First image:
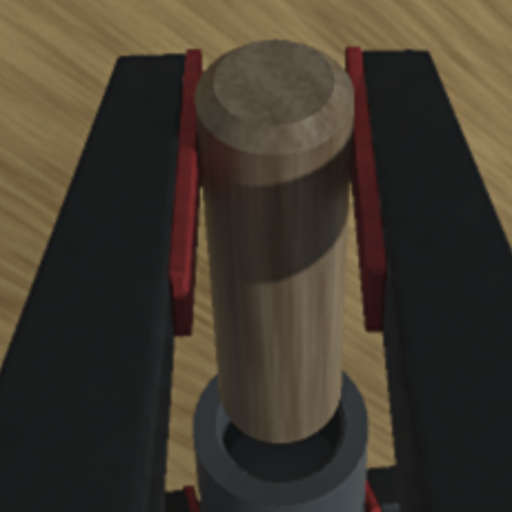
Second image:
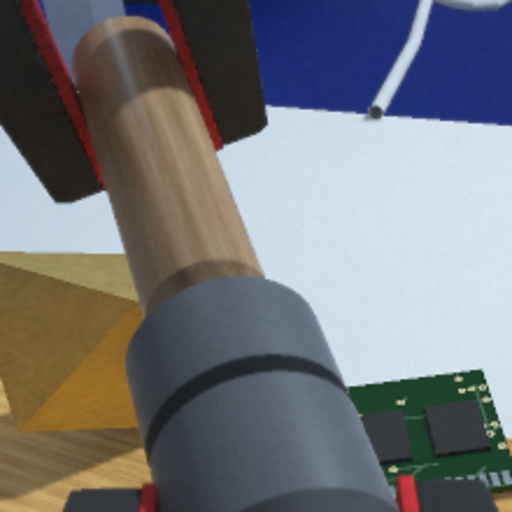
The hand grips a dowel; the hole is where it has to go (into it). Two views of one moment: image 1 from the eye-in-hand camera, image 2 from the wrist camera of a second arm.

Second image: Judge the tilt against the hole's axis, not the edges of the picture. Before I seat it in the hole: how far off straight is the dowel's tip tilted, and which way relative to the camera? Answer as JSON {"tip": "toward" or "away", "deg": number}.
{"tip": "away", "deg": 5}

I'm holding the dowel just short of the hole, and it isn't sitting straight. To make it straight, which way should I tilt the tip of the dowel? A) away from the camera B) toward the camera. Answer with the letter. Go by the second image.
B

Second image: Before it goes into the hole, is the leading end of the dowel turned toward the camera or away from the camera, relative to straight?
away
